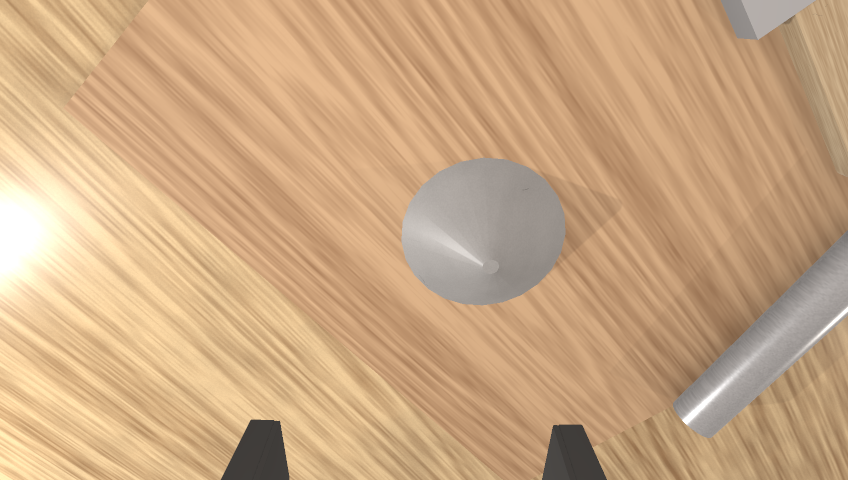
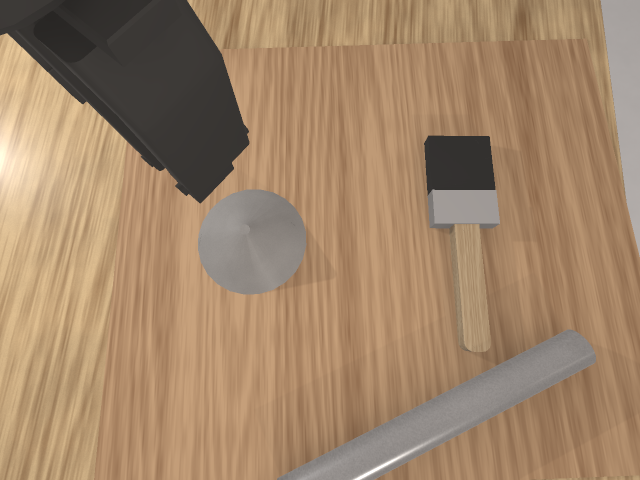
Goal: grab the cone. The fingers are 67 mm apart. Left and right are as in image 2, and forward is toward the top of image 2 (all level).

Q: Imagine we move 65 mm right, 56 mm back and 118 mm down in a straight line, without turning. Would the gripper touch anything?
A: Yes.
